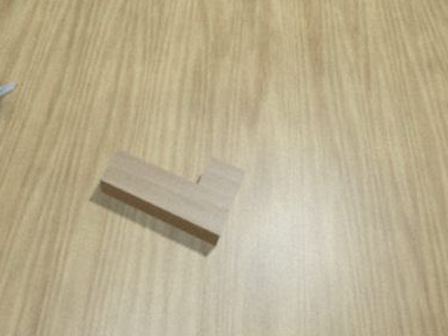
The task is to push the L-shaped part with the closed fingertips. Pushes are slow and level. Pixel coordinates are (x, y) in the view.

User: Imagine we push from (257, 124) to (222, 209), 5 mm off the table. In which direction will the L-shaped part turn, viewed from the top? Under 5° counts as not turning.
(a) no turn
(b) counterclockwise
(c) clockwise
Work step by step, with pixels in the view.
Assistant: In the view, it goes mostly down.
The center of mass is at (177, 193).
The push's line passes right of the center of mass.
Pushing down, right of the center of mass, turns it clockwise.
Answer: c
